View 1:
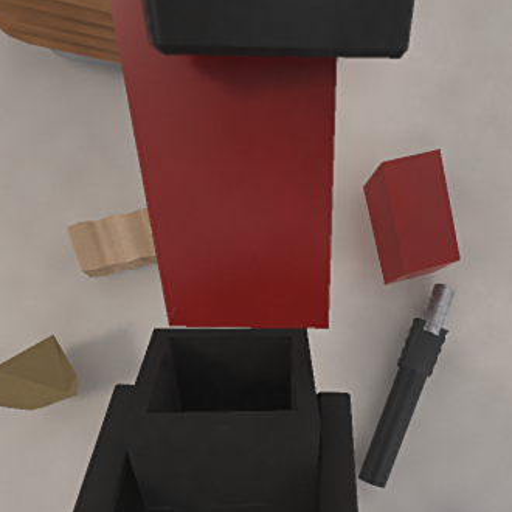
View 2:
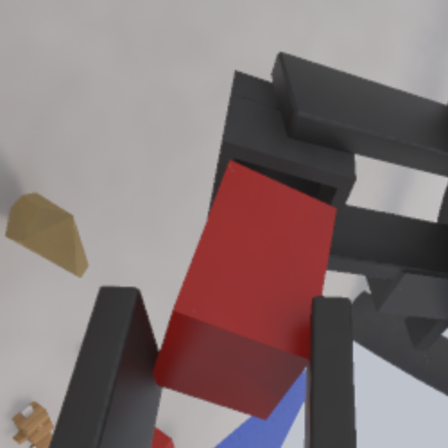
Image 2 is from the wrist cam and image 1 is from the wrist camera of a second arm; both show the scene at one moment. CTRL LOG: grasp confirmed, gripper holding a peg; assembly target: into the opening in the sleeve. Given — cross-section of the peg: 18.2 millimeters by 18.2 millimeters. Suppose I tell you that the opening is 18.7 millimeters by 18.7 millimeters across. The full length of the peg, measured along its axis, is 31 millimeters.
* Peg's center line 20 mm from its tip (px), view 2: (242, 312)
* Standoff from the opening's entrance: 9.0 mm
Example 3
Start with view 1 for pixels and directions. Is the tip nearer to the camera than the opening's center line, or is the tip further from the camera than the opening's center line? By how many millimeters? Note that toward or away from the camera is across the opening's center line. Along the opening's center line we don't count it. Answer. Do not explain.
Further, 1.8 mm
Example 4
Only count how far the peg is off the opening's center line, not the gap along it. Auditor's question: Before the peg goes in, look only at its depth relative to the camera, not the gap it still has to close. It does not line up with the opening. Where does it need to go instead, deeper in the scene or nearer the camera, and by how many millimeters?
Nearer the camera, 1.8 mm
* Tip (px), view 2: (266, 225)
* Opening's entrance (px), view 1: (227, 369)
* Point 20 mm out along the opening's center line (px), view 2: (268, 293)
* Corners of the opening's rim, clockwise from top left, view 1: (168, 336), (291, 335), (298, 410), (146, 412)
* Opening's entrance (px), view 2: (274, 215)
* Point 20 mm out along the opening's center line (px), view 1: (211, 214)
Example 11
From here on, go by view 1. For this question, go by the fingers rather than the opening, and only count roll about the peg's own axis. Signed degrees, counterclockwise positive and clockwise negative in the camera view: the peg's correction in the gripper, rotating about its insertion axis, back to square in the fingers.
19.9°
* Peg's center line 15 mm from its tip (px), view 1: (249, 165)
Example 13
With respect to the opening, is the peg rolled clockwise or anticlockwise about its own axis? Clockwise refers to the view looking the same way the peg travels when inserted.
Clockwise
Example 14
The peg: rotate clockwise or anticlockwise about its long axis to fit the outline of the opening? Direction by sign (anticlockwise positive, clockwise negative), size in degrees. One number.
+5.5
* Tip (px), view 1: (257, 301)
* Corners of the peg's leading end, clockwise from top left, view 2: (229, 160), (336, 208), (295, 279), (202, 241)
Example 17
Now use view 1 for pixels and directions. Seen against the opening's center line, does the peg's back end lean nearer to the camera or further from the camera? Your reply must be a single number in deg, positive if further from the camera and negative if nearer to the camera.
+7.0
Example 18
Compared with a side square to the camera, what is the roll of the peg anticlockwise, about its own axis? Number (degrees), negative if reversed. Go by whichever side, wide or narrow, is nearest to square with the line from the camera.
-7.4
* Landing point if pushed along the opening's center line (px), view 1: (260, 361)
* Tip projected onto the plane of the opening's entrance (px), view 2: (269, 192)
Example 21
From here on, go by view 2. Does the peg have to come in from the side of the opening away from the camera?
No
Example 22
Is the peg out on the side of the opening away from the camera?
No
